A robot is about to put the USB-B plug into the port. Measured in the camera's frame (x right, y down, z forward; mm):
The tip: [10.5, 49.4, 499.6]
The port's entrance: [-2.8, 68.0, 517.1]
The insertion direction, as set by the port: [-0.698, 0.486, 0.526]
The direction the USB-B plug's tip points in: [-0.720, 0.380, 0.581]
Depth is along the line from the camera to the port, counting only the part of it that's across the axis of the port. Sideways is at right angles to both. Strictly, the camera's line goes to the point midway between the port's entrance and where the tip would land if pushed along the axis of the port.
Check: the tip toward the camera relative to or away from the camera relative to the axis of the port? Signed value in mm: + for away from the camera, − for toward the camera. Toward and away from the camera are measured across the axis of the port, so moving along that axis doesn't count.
-4.4
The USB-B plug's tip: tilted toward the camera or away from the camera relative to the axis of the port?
away
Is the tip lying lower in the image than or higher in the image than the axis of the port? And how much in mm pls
higher, 7.2 mm
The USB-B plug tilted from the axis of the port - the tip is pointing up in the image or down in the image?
up
